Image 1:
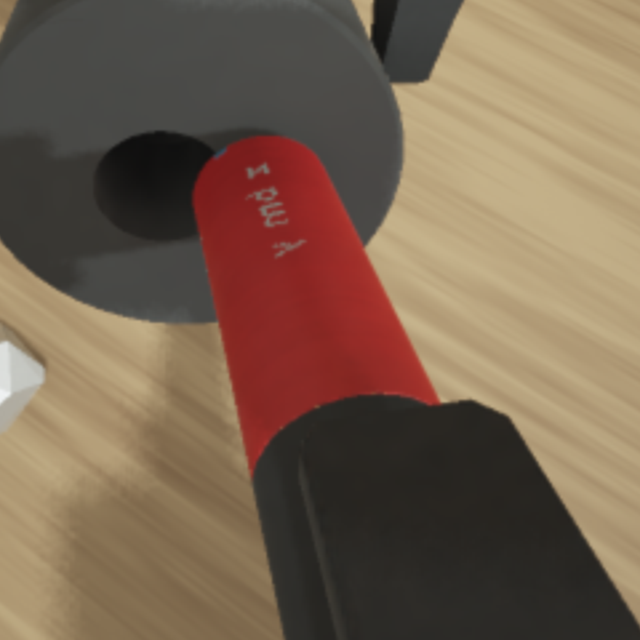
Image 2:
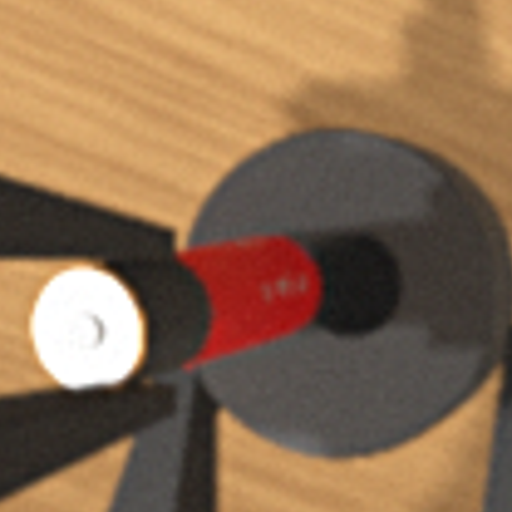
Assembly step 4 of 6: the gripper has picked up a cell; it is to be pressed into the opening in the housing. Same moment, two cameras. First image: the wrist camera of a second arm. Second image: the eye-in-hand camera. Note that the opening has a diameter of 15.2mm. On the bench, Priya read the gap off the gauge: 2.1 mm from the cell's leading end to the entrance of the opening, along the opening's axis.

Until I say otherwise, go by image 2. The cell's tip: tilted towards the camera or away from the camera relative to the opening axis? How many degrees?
6.9° towards
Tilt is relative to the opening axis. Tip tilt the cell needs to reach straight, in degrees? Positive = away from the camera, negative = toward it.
+6.9°
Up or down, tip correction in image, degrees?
Down 2.5°
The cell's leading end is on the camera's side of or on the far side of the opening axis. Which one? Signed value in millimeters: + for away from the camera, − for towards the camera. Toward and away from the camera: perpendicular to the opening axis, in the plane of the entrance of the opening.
10.4
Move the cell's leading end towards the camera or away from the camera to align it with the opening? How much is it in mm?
10.4 mm towards
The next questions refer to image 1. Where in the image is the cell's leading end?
(259, 192)
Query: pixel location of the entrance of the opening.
(162, 188)
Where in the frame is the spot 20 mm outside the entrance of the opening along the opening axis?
(157, 332)
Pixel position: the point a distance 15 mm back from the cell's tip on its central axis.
(293, 288)
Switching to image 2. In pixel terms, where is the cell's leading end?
(274, 285)
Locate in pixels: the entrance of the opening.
(349, 284)
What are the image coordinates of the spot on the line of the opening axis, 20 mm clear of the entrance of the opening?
(309, 290)
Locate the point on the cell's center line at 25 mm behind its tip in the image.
(191, 305)
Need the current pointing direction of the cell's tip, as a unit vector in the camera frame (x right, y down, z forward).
[0.48, -0.08, 0.88]
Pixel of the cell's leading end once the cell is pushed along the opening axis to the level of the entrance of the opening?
(278, 285)
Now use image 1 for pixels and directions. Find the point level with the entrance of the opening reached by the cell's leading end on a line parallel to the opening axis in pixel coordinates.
(258, 179)
